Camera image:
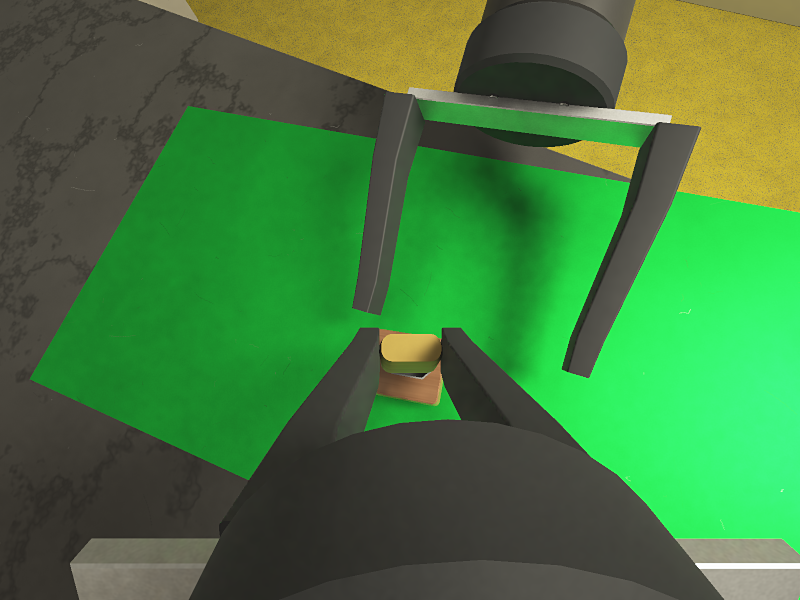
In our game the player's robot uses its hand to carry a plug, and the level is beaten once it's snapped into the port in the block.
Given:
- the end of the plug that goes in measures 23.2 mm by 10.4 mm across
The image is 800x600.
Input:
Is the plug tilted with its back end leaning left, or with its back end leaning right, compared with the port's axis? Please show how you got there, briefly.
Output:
Tip at (408, 363)
30 mm back along its center line: (410, 352)
If it were straight, that would be at (399, 352)
The difference has a component of 11.0 px right
At about 2.11 px/mm, that's 11.0 / 2.11 = 5.2 mm
Its back end leans asin(5.2 / 30) = 10° that way, so its tip points left
Answer: right

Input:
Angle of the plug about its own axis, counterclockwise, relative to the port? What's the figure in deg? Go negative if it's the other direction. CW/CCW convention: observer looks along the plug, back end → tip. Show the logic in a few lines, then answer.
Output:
Across its tip, its midline runs from (386, 363) to (429, 363)
Matched to the port, that would run from (387, 359) to (429, 367)
So it's rolled about 12° counterclockwise
Answer: 12
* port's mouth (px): (409, 365)
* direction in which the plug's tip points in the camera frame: [0.00, 0.33, 0.95]

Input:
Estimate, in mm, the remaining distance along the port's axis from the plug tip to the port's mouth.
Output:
Hard to tell when looking along the axis: about 0 to 12 mm. A look from the side would settle it.
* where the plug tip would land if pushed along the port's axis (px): (409, 365)
